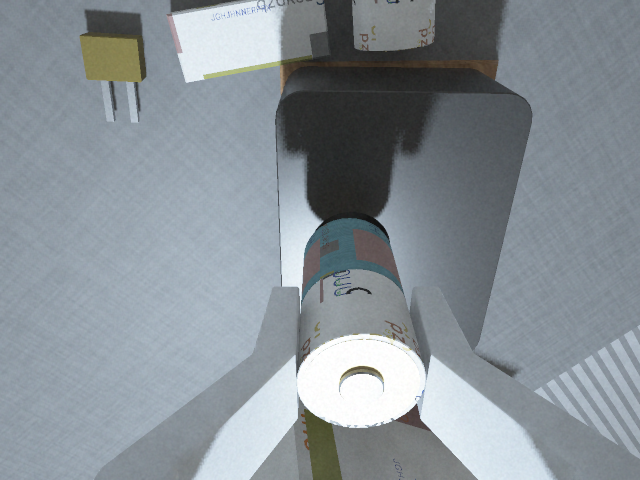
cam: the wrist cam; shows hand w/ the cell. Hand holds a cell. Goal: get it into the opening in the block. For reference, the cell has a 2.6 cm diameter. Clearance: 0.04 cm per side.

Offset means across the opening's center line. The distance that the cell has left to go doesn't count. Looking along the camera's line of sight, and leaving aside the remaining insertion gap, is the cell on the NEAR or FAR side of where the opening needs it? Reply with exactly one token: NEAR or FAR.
NEAR
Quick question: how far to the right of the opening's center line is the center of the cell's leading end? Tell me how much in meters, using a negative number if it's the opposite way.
-0.001
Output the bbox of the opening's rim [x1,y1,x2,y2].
[310, 212, 390, 280]
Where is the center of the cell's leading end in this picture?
(347, 257)
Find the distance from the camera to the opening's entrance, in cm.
15.5 cm
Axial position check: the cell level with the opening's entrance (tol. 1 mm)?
No
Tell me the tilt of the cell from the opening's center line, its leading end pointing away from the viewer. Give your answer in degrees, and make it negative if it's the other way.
+1.2
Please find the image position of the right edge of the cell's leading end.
(391, 252)
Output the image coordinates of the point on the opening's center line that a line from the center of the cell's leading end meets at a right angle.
(353, 277)
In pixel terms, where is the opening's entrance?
(350, 247)
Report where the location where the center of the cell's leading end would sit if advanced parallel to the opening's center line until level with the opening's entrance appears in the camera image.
(345, 229)
